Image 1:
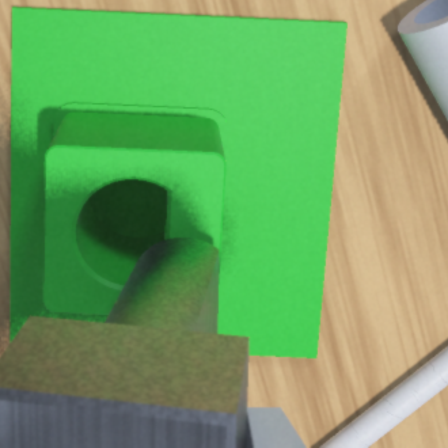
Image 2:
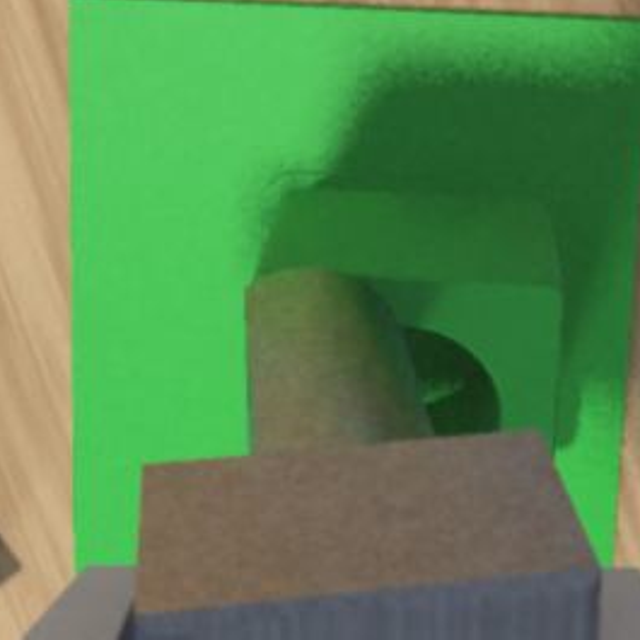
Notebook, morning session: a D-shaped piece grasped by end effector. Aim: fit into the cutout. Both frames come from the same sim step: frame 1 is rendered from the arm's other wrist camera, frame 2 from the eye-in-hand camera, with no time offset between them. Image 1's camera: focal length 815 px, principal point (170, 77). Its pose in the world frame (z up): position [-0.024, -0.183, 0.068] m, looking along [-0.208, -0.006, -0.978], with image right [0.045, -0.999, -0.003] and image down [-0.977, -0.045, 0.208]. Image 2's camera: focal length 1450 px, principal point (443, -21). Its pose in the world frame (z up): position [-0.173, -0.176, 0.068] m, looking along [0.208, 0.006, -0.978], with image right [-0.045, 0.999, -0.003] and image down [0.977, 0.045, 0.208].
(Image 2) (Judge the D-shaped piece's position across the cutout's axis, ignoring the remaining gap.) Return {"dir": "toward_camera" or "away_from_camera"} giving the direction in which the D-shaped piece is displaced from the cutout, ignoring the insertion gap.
{"dir": "toward_camera"}

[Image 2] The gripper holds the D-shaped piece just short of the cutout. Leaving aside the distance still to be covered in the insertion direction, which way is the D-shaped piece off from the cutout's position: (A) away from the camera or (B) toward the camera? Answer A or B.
B

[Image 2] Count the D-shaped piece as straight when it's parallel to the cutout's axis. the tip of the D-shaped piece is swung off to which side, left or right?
left

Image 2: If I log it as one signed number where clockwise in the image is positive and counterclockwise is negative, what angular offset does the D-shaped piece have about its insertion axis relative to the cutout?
-2°

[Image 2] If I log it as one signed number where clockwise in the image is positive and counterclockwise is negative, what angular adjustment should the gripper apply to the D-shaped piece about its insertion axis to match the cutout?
2°

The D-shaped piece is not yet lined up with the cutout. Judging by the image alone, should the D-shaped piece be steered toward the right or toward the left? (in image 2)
Toward the right

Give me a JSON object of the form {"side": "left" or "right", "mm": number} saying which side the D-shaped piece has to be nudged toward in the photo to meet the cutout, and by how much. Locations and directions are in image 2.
{"side": "right", "mm": 12}
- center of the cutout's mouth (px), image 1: (132, 235)
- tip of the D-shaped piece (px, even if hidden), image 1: (187, 288)
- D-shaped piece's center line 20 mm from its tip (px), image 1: (169, 338)
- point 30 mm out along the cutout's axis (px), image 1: (123, 307)
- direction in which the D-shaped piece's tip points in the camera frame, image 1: [0.18, -0.19, 0.97]
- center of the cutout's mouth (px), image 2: (402, 422)
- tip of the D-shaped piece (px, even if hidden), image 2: (303, 356)
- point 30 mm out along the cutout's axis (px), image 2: (392, 583)
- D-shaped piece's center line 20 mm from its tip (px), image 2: (319, 452)
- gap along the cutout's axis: 3 mm
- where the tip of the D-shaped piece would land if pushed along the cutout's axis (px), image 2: (306, 342)
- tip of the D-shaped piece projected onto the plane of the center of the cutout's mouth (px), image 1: (186, 280)

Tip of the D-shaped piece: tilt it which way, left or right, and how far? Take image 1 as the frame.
10° to the left

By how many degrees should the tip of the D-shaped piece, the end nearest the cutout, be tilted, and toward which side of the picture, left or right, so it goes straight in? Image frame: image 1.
10° to the left
